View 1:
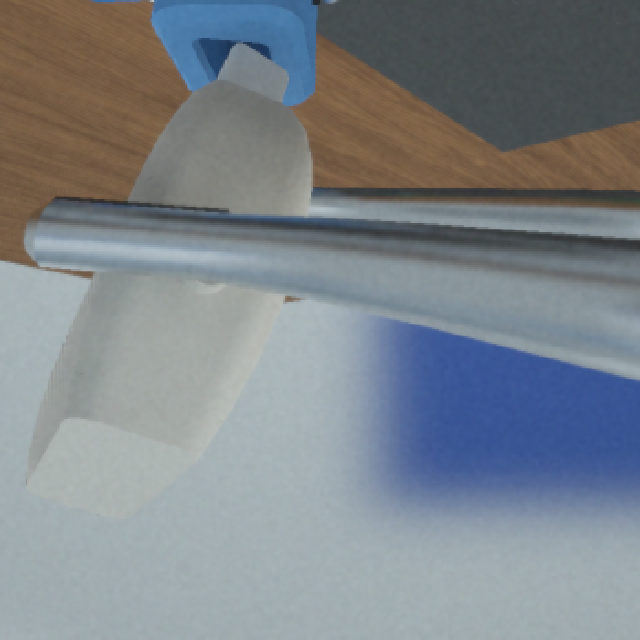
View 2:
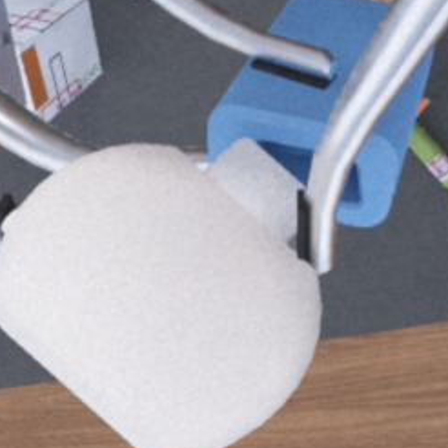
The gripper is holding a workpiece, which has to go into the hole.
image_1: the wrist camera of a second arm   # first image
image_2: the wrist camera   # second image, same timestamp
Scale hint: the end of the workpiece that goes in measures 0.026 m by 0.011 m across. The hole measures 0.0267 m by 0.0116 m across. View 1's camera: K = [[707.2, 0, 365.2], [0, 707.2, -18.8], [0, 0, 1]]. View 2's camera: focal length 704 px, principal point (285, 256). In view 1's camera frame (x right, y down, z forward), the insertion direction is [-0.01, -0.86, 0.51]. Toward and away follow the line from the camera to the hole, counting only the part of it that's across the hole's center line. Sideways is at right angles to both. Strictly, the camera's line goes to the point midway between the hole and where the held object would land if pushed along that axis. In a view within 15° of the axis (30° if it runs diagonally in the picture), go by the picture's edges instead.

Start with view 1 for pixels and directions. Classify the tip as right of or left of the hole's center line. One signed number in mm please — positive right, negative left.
+0.5

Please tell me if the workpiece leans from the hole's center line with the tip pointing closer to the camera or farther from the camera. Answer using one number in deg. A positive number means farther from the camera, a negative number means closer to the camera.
+17

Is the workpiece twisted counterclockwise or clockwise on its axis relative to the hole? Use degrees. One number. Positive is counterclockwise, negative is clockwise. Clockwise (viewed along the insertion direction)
-24

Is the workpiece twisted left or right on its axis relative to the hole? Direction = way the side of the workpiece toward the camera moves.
right

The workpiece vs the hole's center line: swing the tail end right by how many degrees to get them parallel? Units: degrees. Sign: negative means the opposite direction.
+12

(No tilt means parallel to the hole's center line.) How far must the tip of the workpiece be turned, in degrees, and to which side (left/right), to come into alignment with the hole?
12 degrees, left

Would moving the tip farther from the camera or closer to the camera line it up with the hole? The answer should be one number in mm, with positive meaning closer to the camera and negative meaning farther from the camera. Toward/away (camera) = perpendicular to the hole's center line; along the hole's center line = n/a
-4.1

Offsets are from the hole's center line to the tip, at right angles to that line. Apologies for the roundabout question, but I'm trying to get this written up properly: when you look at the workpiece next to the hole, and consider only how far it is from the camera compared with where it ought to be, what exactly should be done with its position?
Move it farther from the camera
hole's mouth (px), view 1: (242, 72)
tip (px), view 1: (243, 94)
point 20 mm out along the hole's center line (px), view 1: (233, 180)
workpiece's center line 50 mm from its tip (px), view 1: (128, 401)
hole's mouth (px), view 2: (302, 173)
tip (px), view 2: (276, 181)
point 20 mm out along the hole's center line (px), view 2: (275, 232)
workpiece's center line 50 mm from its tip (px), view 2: (110, 351)
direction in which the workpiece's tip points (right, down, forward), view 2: [0.58, -0.65, 0.49]
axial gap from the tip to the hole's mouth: 5.9 mm
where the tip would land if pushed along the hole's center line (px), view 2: (284, 165)
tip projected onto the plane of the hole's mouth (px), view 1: (245, 63)

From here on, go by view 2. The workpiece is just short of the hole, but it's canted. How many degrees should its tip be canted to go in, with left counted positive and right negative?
+15°

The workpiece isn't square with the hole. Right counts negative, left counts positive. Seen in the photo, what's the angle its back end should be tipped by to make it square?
-15°
